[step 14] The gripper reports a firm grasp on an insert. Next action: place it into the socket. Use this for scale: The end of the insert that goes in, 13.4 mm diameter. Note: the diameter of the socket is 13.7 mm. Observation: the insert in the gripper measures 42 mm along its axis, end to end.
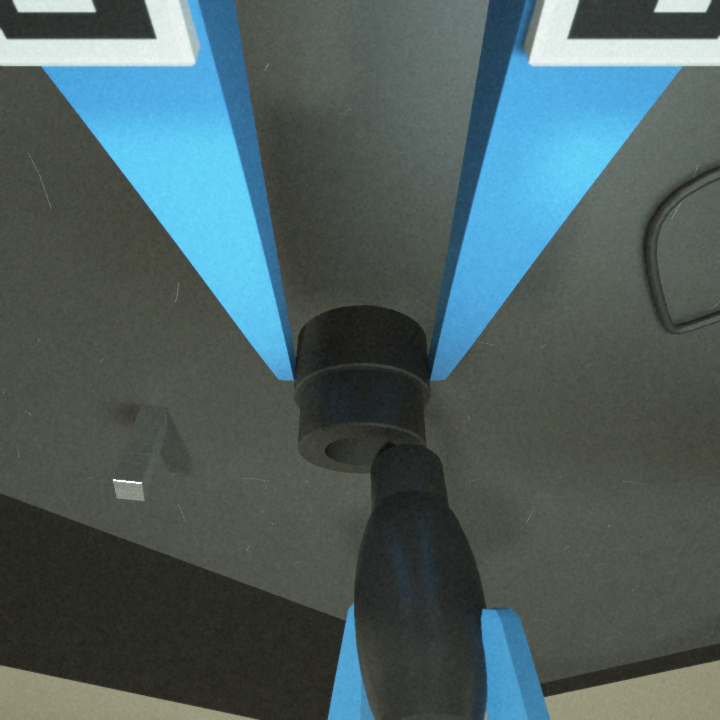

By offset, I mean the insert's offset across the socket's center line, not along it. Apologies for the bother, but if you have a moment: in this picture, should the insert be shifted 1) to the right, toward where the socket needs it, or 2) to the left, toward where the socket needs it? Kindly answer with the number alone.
2

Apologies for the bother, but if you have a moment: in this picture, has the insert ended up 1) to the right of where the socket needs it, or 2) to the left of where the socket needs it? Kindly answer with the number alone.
1

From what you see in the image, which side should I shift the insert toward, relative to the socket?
The left

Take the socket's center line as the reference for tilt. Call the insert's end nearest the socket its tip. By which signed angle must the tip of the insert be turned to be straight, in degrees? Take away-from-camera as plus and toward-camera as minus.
-20°

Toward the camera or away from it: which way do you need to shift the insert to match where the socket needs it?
Toward

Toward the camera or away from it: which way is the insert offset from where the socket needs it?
Away

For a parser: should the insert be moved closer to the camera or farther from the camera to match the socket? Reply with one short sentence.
It should be moved closer to the camera.
